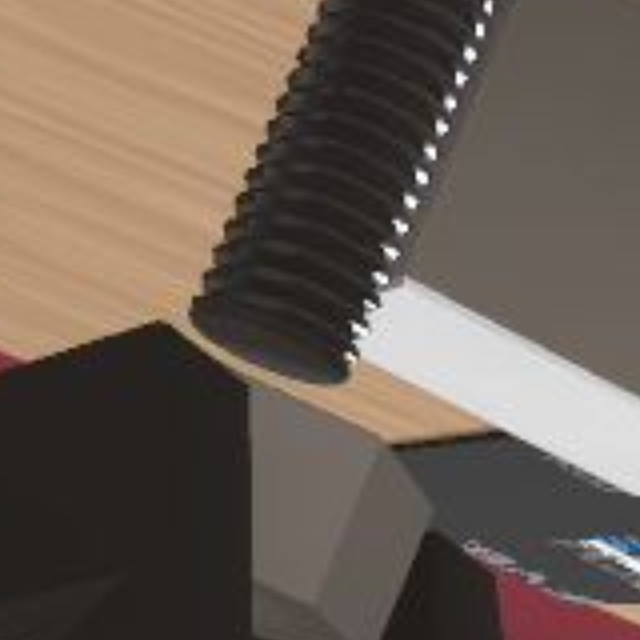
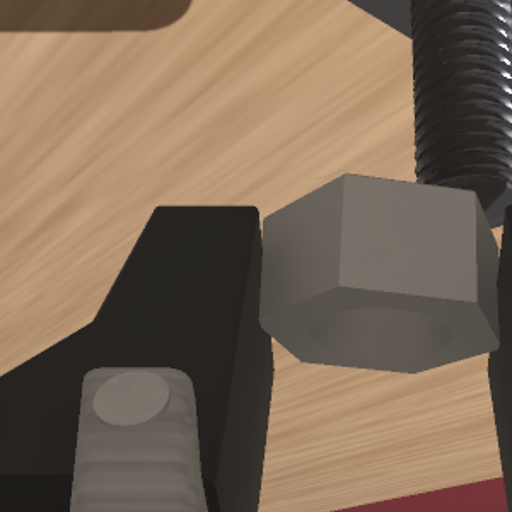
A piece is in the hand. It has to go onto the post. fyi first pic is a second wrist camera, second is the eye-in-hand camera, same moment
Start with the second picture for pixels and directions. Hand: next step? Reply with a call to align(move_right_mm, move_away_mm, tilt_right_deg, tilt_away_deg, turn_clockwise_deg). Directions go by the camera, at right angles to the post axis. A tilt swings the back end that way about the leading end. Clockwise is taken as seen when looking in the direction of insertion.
align(8.6, 10.6, 2, 0, 0)

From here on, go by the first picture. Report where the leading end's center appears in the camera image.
[265, 426]

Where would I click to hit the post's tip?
[266, 350]

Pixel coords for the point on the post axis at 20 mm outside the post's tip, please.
[148, 630]

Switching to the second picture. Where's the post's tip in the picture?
[471, 208]

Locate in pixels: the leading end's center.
[384, 230]

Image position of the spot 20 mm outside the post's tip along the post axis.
[482, 392]

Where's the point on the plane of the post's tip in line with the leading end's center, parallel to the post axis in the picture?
[383, 159]

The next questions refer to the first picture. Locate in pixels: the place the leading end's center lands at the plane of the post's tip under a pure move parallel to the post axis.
[312, 311]

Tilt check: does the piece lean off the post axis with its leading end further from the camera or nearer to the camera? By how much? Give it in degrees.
Further, 2 deg

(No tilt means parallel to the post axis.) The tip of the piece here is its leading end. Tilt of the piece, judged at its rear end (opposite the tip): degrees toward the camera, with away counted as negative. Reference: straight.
2°

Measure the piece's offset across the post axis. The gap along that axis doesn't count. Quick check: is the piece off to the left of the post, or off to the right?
It's off to the right.

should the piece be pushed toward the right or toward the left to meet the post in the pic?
toward the left
